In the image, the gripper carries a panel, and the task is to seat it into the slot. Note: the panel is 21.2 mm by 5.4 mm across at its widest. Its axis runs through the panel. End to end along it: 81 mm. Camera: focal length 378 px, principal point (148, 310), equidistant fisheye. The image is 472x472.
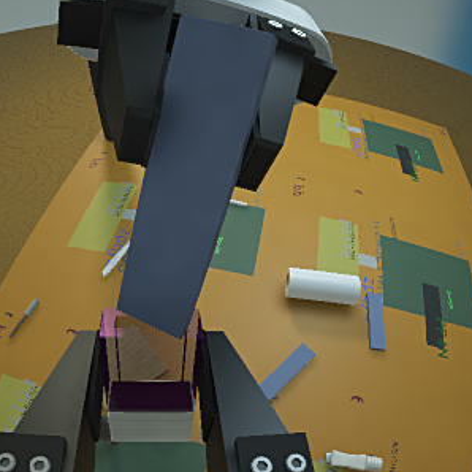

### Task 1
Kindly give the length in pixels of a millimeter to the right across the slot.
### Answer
3.3
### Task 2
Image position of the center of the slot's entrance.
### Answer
(151, 321)
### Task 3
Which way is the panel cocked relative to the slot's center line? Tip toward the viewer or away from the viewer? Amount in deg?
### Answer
0°
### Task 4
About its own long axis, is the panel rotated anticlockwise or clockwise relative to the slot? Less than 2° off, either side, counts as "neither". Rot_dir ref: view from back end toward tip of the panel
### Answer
Clockwise
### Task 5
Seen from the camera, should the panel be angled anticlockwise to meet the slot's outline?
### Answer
Yes
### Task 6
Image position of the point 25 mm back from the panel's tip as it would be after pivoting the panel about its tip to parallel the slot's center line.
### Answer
(151, 243)
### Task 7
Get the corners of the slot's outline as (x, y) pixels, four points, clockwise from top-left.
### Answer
(115, 315), (186, 315), (187, 327), (114, 327)
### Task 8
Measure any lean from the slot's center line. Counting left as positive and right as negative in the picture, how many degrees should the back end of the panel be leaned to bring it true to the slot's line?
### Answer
12°
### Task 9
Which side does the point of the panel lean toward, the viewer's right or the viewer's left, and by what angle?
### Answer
The viewer's left, 12°
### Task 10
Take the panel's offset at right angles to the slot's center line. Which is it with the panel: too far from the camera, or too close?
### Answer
Too close to the camera, 2.2 mm.
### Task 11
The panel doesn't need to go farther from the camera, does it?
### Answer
Yes, it does.
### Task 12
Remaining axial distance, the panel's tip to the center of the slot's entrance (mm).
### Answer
2.3 mm
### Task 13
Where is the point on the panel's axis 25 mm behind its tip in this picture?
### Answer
(171, 245)
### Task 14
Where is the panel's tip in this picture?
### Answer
(151, 320)
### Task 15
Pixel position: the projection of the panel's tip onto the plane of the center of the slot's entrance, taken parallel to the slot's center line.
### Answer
(151, 326)
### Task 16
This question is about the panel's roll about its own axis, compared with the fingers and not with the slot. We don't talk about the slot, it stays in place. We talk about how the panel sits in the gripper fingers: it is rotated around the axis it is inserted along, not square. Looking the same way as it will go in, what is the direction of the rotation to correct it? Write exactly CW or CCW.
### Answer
CCW
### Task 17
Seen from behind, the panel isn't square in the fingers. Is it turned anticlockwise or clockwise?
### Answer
clockwise
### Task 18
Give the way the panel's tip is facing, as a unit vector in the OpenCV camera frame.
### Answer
[-0.20, 0.79, 0.58]
